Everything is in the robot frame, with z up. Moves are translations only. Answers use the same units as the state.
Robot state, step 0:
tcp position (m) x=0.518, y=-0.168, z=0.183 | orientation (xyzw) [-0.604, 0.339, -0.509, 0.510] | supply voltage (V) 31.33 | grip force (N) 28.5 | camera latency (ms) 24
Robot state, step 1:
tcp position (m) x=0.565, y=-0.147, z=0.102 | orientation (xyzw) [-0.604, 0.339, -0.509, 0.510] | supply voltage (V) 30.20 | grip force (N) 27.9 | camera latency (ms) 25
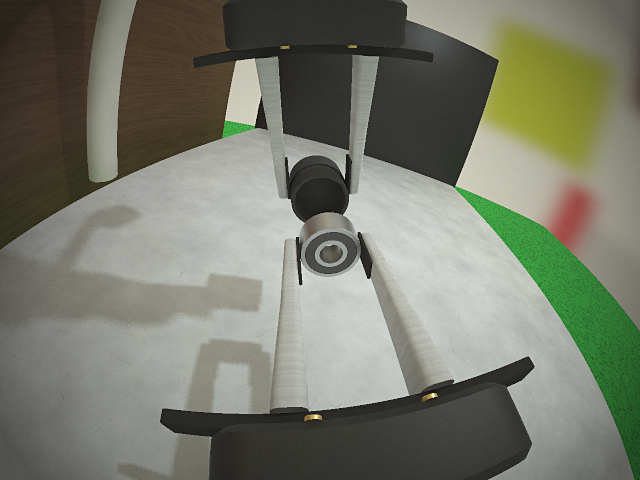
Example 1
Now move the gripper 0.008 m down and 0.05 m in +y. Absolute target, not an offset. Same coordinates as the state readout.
x=0.565, y=-0.097, z=0.094
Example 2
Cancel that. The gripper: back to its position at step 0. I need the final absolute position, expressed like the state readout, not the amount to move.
x=0.518, y=-0.168, z=0.183
